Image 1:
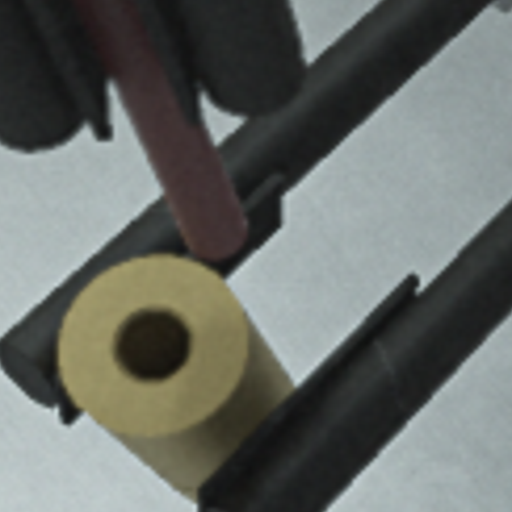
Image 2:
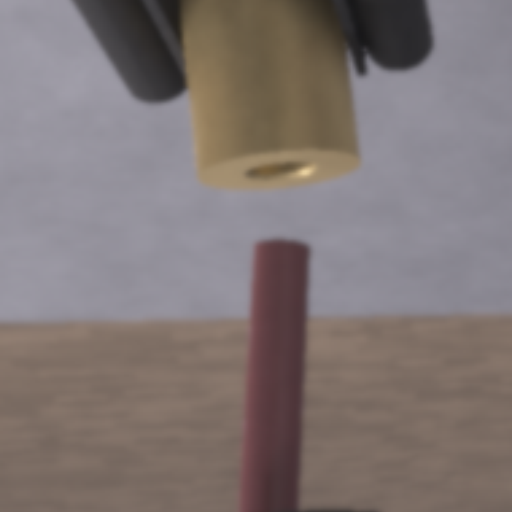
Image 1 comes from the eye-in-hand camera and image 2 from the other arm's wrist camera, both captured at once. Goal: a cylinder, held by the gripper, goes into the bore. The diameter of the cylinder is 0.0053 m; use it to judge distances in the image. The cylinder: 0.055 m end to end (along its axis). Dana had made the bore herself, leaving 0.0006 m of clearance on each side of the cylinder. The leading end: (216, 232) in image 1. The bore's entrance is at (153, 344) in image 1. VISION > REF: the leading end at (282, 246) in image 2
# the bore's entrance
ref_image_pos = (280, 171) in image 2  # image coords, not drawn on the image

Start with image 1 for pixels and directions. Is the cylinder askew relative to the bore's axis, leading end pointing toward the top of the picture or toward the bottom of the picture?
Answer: down

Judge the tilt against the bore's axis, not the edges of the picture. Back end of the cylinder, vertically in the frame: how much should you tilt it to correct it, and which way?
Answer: 10.3°, down

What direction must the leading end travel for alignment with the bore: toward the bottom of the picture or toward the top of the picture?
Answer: down

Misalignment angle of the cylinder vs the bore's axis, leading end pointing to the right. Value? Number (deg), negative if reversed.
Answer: 1.5
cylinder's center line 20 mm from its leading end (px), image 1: (162, 108)
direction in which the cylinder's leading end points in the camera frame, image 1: [-0.01, 0.47, 0.88]
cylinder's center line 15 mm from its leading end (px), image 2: (274, 403)
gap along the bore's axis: 9.8 mm
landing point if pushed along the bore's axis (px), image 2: (271, 147)
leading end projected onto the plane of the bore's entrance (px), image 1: (238, 266)

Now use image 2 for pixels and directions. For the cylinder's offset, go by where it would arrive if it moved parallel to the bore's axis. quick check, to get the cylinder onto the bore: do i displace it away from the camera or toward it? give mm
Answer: away from the camera, 10.1 mm

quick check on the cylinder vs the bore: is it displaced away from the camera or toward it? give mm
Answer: toward the camera, 10.1 mm
